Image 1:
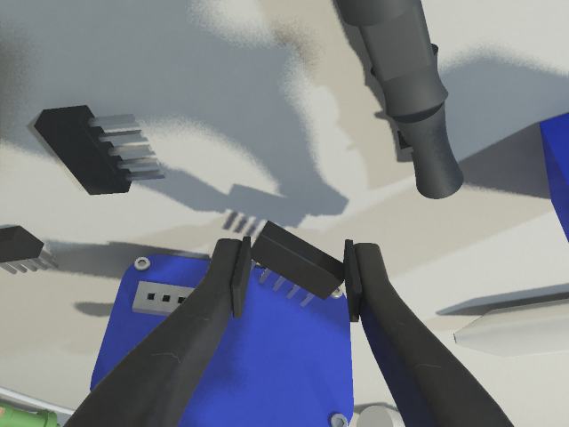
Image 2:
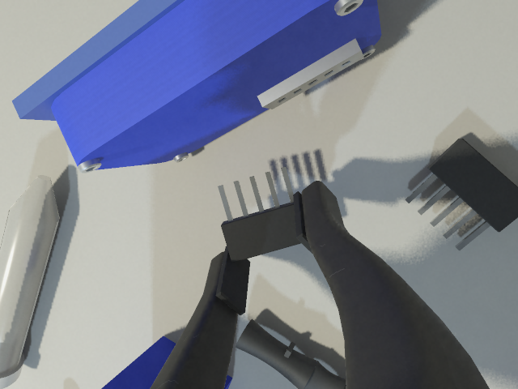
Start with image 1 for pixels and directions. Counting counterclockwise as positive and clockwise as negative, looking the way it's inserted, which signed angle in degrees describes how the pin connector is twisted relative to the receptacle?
-19°
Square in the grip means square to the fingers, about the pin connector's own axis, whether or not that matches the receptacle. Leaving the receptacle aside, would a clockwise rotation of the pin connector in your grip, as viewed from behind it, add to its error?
Yes
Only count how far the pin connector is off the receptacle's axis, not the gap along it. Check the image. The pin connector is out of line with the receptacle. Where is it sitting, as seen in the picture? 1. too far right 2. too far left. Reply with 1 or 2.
1
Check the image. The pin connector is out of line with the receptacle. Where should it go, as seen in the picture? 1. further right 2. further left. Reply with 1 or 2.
2
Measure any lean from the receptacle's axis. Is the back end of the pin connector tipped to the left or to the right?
right
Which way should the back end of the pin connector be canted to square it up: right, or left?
It should be canted left.
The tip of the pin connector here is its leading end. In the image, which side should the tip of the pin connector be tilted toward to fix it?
Right
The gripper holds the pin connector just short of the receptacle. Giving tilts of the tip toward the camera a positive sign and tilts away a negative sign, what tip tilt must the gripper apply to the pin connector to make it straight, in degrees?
-3°
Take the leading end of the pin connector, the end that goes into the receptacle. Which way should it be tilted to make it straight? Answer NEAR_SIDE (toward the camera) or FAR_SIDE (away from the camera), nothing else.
FAR_SIDE
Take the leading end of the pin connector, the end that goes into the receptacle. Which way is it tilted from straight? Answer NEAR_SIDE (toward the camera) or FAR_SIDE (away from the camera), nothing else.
NEAR_SIDE
